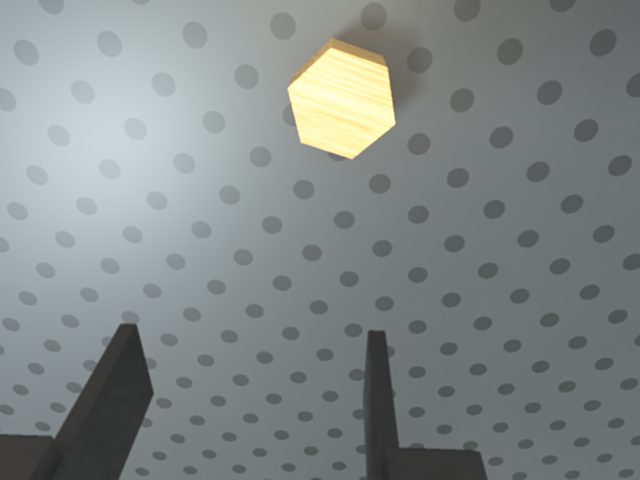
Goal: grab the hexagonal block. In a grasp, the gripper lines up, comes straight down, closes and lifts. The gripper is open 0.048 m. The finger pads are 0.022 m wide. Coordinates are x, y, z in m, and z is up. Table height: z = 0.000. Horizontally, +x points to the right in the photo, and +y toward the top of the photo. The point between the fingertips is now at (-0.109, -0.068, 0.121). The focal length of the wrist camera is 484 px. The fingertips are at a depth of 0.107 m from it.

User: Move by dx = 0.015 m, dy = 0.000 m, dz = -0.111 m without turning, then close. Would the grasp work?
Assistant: No

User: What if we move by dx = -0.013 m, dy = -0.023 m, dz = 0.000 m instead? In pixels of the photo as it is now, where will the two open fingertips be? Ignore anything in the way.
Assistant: (111, 425) and (305, 431)

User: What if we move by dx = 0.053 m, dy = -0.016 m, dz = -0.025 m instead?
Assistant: (376, 338) and (549, 343)
